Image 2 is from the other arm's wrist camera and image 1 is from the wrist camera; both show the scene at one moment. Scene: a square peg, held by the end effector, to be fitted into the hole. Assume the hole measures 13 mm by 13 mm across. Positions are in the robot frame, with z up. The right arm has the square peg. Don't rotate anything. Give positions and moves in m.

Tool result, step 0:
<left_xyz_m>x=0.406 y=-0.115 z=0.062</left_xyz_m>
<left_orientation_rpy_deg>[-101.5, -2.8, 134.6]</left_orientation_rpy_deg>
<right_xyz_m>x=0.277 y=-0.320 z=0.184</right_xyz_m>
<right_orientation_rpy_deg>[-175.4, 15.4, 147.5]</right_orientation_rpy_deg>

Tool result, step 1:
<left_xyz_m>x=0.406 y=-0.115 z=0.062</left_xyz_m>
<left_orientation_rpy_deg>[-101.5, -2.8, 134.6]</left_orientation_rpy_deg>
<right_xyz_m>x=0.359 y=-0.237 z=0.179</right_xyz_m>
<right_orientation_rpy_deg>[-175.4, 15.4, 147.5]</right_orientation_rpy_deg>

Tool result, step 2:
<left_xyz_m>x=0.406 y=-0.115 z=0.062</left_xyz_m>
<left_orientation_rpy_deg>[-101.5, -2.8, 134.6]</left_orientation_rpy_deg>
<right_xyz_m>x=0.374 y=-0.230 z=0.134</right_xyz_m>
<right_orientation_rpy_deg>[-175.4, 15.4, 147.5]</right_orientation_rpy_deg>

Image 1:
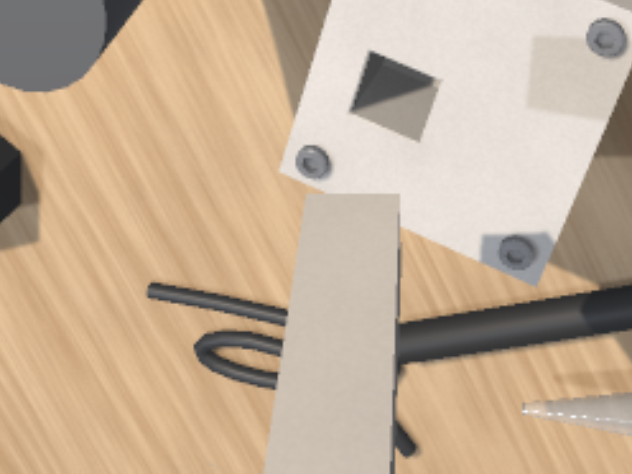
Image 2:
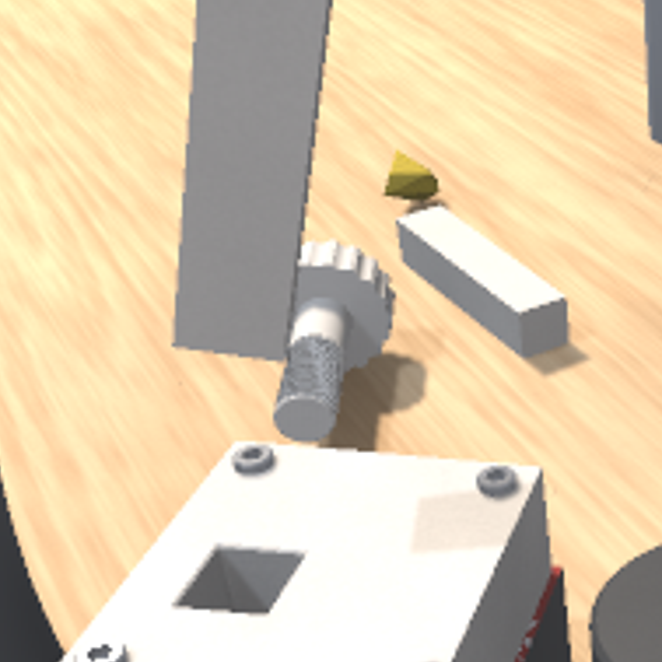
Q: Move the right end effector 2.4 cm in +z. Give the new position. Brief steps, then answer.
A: Now at x=0.374 y=-0.230 z=0.134
Move by x=0.000 y=0.000 z=0.024
x: 0.374 + 0.000 = 0.374
y: -0.230 + 0.000 = -0.230
z: 0.134 + 0.024 = 0.158
Final answer: x=0.374 y=-0.230 z=0.158
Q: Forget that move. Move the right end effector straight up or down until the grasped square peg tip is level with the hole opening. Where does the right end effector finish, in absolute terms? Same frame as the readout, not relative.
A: x=0.374 y=-0.230 z=0.094
